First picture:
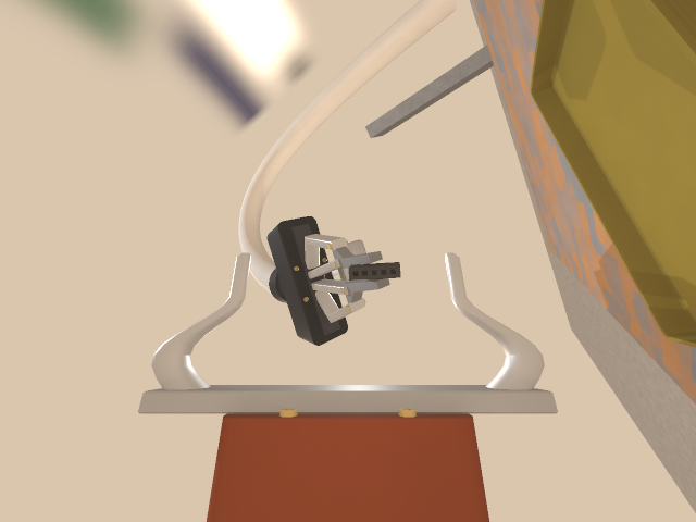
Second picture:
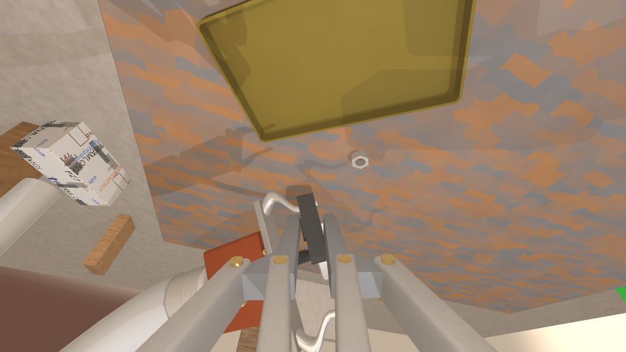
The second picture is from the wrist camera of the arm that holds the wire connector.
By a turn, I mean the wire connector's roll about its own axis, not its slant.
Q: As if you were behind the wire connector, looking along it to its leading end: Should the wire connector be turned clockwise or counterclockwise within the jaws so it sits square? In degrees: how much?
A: 13 degrees clockwise
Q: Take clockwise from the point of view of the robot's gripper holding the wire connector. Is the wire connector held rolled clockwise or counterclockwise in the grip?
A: counterclockwise
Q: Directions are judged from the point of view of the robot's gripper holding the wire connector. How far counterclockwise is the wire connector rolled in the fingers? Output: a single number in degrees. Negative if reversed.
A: 13
